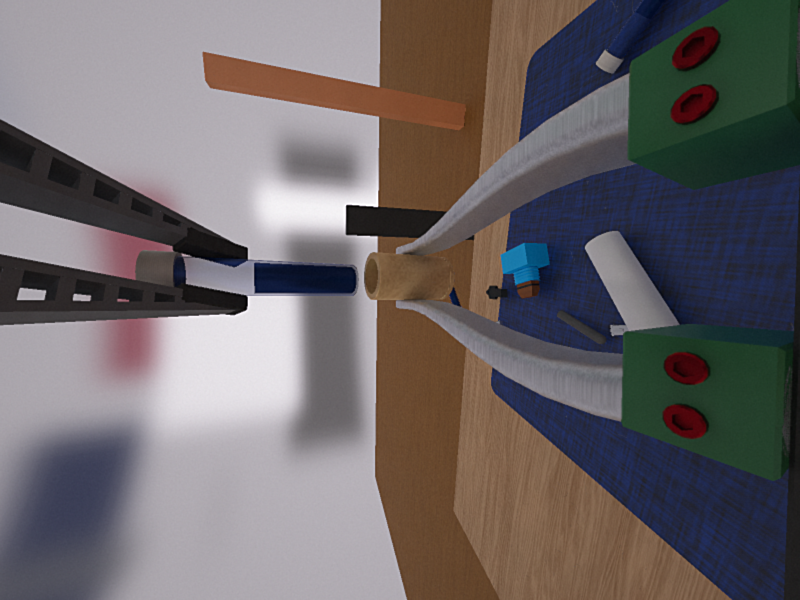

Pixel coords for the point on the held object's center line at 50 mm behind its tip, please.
[244, 277]
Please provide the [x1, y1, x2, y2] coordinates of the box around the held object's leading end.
[350, 266, 358, 294]
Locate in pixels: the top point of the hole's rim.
[371, 258]
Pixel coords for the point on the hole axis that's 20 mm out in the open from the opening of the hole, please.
[329, 274]
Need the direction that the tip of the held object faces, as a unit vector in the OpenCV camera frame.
[0.90, -0.01, 0.44]
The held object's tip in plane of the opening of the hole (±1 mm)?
No
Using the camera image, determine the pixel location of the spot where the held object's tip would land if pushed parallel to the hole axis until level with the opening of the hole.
[362, 280]
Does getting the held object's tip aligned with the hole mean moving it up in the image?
Yes
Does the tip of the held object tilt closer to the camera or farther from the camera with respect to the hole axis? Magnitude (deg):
0°
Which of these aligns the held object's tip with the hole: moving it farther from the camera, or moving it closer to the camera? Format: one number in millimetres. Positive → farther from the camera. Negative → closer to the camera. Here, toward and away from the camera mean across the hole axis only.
-13.4
